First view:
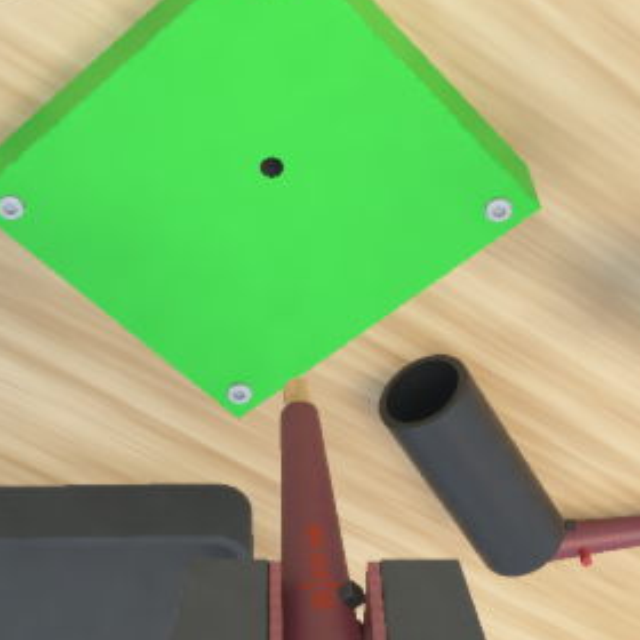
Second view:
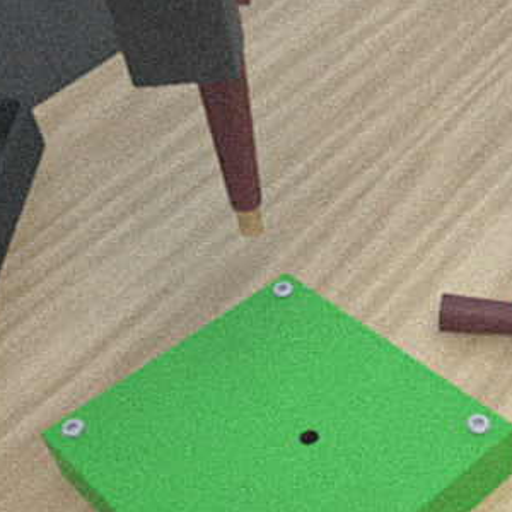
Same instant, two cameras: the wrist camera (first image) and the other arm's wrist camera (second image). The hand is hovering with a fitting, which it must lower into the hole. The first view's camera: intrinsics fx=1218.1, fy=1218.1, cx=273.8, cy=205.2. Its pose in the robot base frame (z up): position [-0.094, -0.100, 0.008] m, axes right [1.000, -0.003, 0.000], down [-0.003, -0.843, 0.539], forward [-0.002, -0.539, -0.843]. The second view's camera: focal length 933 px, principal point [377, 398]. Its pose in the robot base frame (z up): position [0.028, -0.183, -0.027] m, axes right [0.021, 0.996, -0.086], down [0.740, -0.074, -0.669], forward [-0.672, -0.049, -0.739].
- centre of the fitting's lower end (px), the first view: [297, 388]
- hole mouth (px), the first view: [271, 167]
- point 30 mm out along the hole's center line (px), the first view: [271, 269]
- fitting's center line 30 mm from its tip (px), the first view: [313, 558]
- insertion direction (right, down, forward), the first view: [0.00, -0.54, 0.84]
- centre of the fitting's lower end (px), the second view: [251, 230]
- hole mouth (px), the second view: [309, 437]
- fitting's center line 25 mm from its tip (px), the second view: [224, 89]
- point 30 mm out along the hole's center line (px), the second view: [285, 331]
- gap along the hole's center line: 55.6 mm
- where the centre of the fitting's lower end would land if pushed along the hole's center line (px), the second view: [302, 450]
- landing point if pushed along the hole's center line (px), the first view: [291, 173]
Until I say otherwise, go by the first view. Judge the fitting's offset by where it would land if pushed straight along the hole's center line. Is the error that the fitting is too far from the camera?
Yes
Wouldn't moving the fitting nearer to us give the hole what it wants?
Yes
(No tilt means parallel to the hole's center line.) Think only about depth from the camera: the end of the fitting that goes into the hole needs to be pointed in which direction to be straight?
Toward the camera
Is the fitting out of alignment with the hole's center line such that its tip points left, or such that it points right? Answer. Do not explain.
left
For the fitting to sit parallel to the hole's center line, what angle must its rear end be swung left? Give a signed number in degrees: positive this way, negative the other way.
+3
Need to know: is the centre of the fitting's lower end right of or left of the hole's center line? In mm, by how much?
right, 3.4 mm
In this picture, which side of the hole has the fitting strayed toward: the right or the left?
It has strayed toward the right.
